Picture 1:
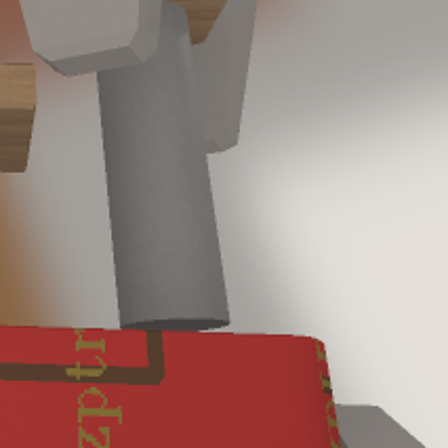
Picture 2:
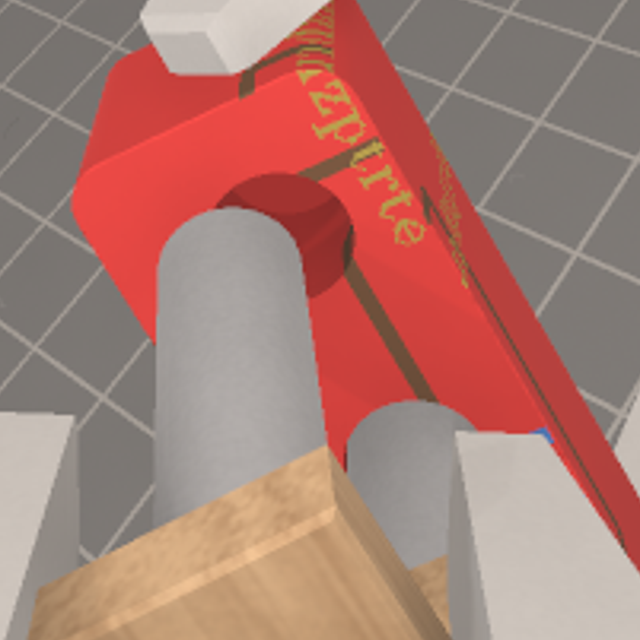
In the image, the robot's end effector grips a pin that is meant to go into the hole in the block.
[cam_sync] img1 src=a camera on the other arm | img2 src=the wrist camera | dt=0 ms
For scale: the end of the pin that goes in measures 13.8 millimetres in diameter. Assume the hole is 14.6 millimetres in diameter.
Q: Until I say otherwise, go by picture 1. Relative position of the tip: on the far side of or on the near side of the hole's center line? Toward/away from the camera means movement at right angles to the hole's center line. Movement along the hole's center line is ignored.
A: Far side
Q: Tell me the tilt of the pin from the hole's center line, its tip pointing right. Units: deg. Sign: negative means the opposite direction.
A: 2
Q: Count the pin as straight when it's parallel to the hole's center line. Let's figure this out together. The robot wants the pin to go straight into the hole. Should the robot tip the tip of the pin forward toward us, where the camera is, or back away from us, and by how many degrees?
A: Forward toward us, 5 degrees.
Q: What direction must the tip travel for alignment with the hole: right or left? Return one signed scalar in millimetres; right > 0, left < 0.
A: -0.6
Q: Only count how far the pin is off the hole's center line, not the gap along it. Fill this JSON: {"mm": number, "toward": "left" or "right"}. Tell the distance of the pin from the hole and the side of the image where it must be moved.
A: {"mm": 0.6, "toward": "left"}
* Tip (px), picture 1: (174, 325)
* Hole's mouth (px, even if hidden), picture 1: (172, 355)
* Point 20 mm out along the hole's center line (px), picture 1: (158, 194)
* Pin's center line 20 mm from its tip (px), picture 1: (156, 170)
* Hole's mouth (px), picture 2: (280, 238)
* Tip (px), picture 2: (229, 271)
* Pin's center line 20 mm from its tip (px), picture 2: (238, 415)
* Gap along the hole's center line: 4.4 mm
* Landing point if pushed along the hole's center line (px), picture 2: (232, 245)
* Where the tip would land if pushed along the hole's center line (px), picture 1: (178, 363)
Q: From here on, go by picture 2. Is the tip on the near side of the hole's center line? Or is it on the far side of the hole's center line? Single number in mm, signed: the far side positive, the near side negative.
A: 1.2
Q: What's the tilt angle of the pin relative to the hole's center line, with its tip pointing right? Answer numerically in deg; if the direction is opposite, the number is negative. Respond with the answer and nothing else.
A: -6
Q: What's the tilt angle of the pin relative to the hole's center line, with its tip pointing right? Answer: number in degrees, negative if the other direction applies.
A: -6
